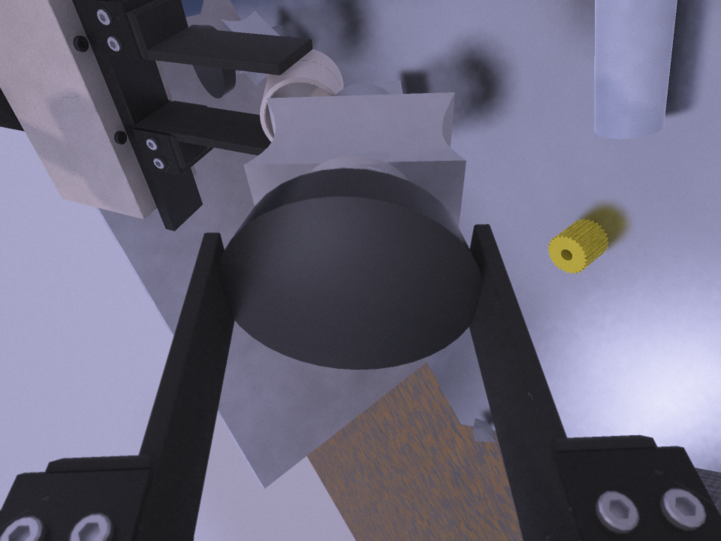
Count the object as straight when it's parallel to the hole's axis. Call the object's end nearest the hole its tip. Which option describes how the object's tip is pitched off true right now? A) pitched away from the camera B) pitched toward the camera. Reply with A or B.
B
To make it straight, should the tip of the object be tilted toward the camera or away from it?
The tip should be tilted 4° away from the camera.
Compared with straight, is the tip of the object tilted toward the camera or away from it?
The tip is tilted 4° toward the camera.
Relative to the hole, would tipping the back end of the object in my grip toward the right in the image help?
Yes
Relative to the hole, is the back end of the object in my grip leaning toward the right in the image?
No
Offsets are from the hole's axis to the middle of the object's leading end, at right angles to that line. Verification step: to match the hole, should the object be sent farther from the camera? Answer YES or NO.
YES
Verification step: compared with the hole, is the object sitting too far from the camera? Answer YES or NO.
NO
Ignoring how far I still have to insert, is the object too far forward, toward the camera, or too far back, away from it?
It's too far forward.
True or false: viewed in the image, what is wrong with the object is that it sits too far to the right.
True
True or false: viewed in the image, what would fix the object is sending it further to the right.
False
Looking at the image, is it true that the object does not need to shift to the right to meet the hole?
Yes
